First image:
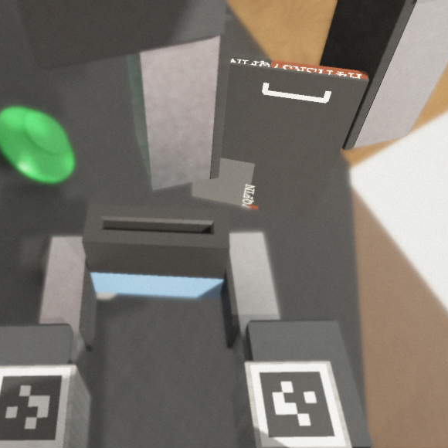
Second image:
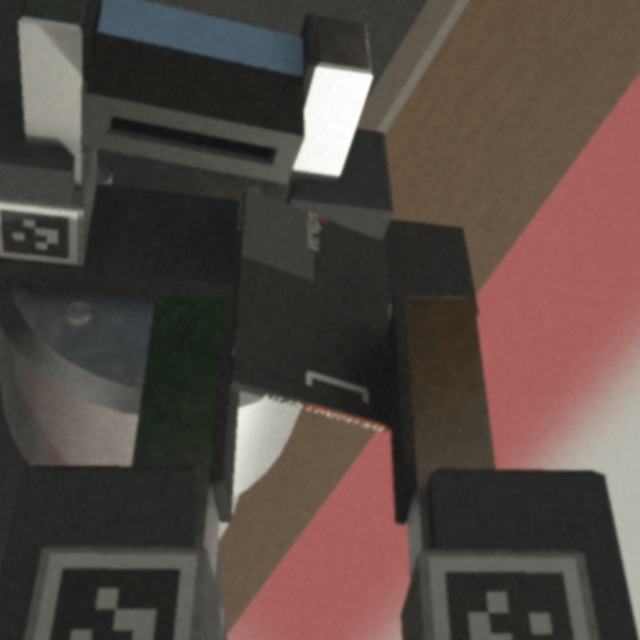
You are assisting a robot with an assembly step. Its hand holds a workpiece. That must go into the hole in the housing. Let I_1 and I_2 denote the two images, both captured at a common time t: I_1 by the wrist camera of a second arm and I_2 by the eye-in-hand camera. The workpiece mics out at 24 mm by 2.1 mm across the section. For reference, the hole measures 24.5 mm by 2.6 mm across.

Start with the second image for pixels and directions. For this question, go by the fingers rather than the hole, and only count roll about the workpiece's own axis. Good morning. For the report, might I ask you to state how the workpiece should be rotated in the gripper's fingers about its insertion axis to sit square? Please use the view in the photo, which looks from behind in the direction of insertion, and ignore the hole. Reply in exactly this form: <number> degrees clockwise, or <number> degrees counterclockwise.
30 degrees counterclockwise
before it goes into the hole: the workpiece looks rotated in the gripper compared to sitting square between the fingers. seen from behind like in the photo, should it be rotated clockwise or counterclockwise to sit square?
counterclockwise
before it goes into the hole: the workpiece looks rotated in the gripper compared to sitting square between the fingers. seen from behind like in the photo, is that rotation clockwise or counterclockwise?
clockwise
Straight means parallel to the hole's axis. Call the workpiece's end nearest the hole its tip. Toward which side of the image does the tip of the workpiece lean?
Right
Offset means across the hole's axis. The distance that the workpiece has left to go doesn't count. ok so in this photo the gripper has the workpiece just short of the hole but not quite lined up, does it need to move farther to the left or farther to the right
farther to the left
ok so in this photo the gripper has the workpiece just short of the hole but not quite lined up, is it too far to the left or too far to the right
too far to the right
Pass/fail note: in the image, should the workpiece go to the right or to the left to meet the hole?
To the left
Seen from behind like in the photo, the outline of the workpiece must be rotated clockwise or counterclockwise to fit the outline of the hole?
counterclockwise
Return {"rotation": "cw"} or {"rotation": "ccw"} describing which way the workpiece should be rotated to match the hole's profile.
{"rotation": "ccw"}
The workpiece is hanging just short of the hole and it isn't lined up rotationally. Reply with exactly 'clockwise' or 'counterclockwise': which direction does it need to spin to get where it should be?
counterclockwise
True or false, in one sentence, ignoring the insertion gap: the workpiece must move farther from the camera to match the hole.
False, it must not move farther from the camera.
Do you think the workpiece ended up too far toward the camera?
No
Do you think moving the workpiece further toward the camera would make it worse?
No
